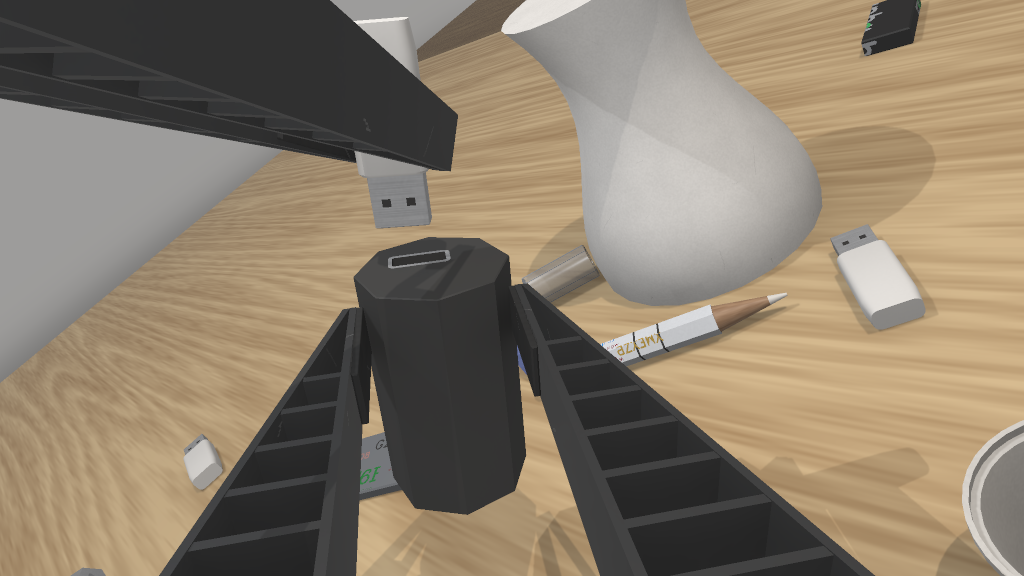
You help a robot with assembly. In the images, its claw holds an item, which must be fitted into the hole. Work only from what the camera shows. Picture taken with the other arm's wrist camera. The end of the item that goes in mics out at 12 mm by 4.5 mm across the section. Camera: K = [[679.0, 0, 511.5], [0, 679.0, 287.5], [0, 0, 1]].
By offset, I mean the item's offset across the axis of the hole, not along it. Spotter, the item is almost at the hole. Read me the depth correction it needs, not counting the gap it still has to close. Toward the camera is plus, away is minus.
-2.1 mm

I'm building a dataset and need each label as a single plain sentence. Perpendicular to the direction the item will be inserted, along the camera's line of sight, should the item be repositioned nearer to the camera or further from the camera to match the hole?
It should be repositioned further from the camera.

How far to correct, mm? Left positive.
-2.0 mm

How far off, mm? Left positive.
2.0 mm

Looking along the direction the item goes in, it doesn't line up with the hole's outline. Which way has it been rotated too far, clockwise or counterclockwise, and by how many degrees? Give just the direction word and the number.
clockwise 10

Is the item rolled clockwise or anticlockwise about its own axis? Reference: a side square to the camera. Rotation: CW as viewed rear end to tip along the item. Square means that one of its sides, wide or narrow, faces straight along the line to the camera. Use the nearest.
clockwise

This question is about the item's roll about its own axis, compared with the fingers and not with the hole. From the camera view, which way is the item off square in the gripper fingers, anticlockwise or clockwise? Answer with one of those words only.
anticlockwise
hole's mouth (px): (419, 259)
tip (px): (404, 223)
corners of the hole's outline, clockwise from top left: (392, 258), (444, 251), (446, 259), (392, 266)
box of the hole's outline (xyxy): [392, 251, 446, 266]
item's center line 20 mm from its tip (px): (390, 133)
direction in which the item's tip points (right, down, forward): [0.08, 0.89, 0.45]
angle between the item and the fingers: 64 degrees
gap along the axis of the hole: 9.8 mm
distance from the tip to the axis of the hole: 2.9 mm
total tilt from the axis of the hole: 0 degrees
